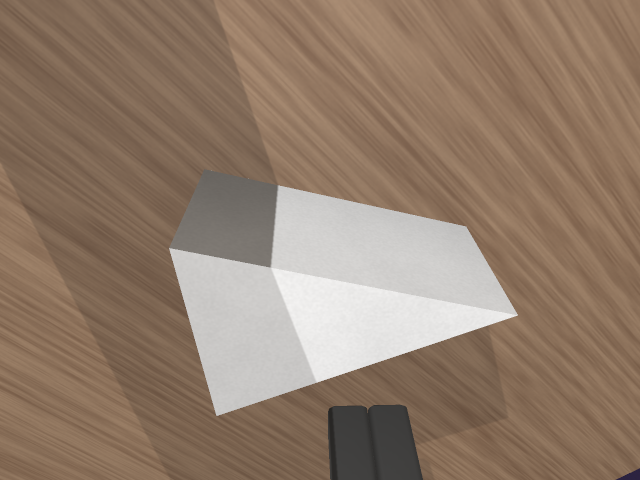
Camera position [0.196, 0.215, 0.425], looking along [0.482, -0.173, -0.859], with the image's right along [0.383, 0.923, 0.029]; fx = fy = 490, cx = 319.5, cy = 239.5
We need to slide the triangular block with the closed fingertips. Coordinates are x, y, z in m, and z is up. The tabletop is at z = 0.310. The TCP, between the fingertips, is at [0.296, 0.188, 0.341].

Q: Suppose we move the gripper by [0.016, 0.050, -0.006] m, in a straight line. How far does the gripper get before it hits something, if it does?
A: All the way

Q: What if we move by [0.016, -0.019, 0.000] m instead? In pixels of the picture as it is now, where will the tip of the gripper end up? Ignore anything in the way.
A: [321, 470]

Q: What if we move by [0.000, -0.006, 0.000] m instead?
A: [346, 421]
